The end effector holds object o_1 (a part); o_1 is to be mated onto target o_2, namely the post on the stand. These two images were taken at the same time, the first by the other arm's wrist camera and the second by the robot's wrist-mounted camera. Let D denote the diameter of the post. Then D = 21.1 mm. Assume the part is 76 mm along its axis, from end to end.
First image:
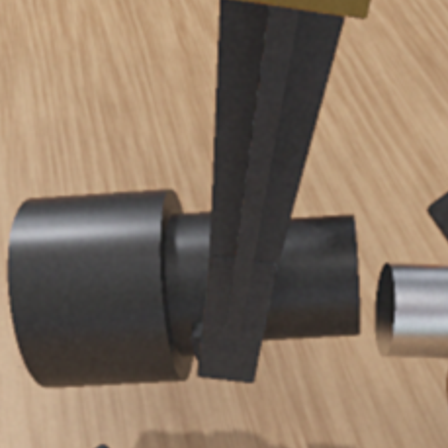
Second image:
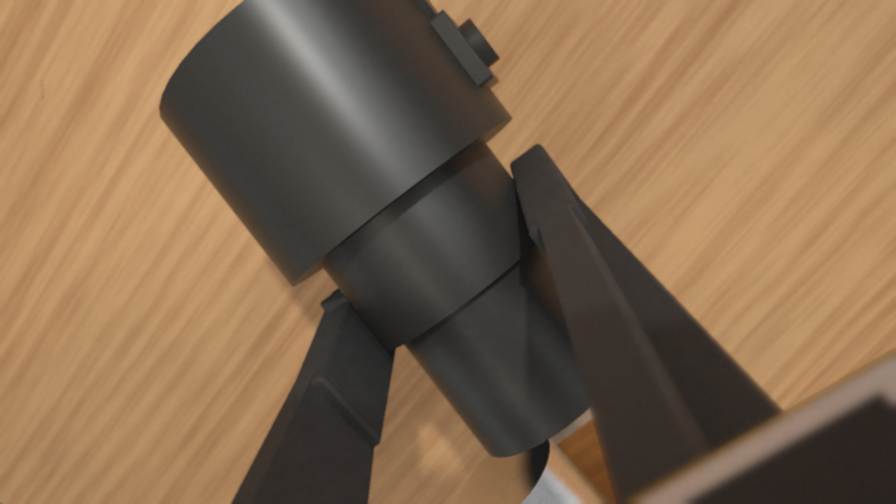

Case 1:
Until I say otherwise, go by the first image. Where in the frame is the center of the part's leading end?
(357, 275)
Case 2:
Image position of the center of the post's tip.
(384, 309)
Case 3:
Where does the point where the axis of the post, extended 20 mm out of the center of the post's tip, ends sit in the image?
(295, 307)
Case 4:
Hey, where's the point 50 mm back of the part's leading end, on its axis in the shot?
(149, 287)
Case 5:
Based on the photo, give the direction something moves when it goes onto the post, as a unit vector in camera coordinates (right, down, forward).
[0.99, 0.02, 0.10]
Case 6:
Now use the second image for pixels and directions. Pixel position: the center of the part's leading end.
(554, 401)
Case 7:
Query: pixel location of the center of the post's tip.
(502, 477)
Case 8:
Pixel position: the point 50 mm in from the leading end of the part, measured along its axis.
(376, 168)
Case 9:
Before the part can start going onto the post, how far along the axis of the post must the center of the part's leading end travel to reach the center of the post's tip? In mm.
3.8 mm
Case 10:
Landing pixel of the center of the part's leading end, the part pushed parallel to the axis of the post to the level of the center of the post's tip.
(569, 416)
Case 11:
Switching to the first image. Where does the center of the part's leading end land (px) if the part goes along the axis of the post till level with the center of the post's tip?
(373, 275)
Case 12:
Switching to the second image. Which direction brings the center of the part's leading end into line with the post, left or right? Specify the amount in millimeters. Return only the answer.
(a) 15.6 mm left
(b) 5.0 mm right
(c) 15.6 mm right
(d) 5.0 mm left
a
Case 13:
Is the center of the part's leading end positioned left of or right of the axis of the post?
Right
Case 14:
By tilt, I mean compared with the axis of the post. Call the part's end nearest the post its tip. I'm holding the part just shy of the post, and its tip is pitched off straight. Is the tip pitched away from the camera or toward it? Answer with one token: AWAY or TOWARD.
TOWARD
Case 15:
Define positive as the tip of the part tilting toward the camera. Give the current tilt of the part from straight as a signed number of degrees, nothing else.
8
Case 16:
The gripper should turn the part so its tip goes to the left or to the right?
So the tip goes to the right.
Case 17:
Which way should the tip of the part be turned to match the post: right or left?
Right
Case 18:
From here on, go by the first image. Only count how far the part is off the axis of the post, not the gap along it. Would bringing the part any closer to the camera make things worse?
No
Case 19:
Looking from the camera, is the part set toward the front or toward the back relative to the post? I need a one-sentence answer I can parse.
It is set toward the back.
